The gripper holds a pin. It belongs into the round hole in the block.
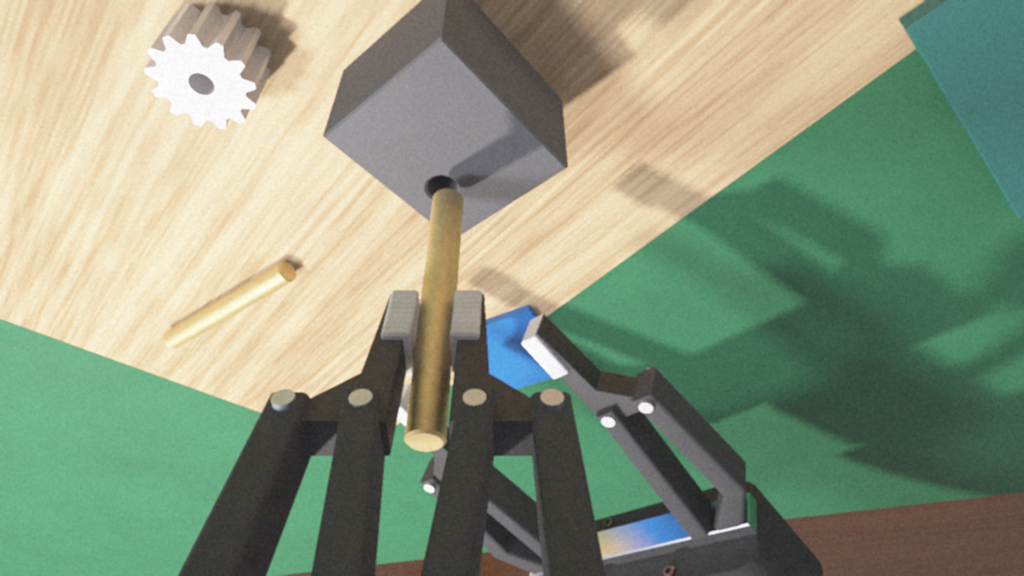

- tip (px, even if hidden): [448, 199]
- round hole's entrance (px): [442, 188]
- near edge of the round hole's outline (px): [443, 176]
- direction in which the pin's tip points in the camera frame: [0.00, -0.75, 0.67]
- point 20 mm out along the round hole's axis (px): [437, 235]
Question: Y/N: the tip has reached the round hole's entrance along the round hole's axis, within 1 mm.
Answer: no
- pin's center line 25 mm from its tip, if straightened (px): [442, 261]
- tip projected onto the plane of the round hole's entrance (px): [449, 184]
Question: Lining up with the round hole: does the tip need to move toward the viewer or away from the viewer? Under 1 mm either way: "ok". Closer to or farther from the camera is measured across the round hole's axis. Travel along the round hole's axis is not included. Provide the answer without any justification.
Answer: away
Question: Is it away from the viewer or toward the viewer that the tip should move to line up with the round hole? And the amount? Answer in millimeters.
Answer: 2.1 mm away
